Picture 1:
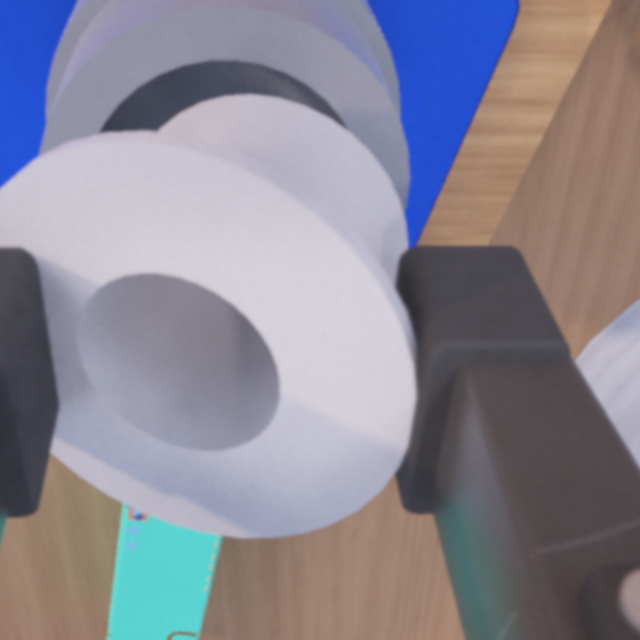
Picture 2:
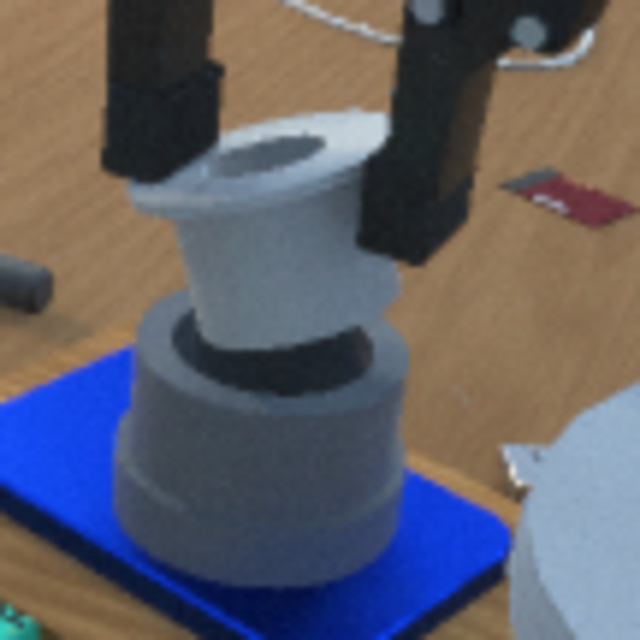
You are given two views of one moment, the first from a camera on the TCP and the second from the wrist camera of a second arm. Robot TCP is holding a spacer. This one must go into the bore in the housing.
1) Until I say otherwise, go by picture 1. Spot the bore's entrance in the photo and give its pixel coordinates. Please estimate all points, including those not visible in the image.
(224, 195)
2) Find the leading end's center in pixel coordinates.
(263, 235)
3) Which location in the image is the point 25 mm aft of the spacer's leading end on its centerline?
(177, 365)
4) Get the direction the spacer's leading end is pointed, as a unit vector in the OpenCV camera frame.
[0.34, -0.58, 0.74]
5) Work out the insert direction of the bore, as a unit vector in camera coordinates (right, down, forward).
[-0.02, -0.62, 0.79]
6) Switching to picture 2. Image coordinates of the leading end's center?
(300, 308)
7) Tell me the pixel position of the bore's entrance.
(273, 342)
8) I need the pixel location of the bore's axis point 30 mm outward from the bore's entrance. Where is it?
(291, 172)
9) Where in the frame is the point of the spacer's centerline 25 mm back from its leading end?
(264, 158)
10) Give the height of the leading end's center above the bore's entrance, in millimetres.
8.1 mm
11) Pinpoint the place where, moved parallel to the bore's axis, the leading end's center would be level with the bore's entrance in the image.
(295, 352)
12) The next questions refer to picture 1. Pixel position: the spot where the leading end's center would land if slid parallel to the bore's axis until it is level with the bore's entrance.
(261, 200)
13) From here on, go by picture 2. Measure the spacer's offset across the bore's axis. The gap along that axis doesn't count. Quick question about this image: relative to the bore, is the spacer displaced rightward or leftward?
It's displaced rightward.
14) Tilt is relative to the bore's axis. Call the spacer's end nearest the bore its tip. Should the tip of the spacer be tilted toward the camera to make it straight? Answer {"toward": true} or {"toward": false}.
{"toward": false}
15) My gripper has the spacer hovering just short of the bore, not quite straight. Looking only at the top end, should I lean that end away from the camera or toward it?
Toward the camera.
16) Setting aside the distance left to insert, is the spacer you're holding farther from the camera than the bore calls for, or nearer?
Nearer
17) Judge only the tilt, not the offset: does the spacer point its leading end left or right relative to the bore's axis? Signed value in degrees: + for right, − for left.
19
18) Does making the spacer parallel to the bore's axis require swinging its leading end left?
Yes
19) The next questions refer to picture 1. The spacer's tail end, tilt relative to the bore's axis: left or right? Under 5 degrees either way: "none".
Left
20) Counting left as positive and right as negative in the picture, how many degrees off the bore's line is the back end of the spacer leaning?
21°
